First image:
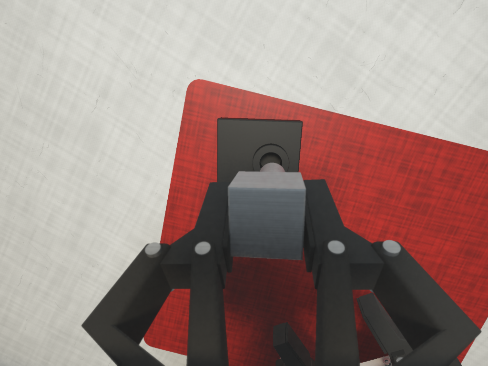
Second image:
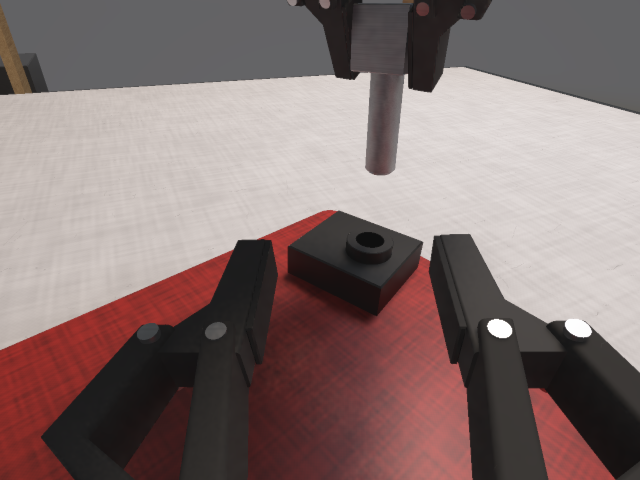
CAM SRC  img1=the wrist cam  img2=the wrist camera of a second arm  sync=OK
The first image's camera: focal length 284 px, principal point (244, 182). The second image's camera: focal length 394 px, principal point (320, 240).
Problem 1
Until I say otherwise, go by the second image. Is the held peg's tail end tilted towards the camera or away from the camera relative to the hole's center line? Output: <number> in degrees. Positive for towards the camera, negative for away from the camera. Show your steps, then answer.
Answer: If it were straight, the held peg would be seen about 67° from end-on
It's seen about 69° from end-on
Its tail end leans 69 - 67 = 2° away from the camera, so its leading end points towards the camera
=> -2
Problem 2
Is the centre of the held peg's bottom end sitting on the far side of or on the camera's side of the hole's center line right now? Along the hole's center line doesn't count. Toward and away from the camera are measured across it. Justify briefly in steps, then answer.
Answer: Leading end at (379, 171), hole at (370, 239)
Gap along the axis ≈ 39.4 mm
Pushed straight in, it lands at (371, 238)
Its miss has a component of 1.3 px away from the camera
Scale that way ≈ 1.0 px/mm
Offset = 1.3 / 1.0 = 1.3 mm
=> far side
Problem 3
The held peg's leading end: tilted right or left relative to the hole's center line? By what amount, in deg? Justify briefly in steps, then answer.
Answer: Leading end at (379, 171)
50 mm back along its center line: (388, 60)
If it were straight, that would be at (394, 60)
The difference has a component of 5.5 px left
At about 2.39 px/mm, that's 5.5 / 2.39 = 2.3 mm
Its tail end leans asin(2.3 / 50) = 3° that way, so its leading end points right
=> right, 3 degrees
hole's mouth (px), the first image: (270, 163)
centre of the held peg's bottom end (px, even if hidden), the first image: (272, 175)
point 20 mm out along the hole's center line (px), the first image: (271, 169)
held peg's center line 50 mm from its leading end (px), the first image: (268, 203)
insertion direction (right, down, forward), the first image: [0.07, -0.26, 0.96]
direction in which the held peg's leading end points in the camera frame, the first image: [0.13, -0.25, 0.96]
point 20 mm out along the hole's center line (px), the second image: (374, 207)
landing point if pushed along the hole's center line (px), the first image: (270, 161)
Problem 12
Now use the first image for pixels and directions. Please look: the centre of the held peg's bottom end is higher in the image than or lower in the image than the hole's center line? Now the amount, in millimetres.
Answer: higher, 1.4 mm
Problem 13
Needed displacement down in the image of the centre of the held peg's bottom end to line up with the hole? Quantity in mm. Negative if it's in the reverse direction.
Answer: 1.4
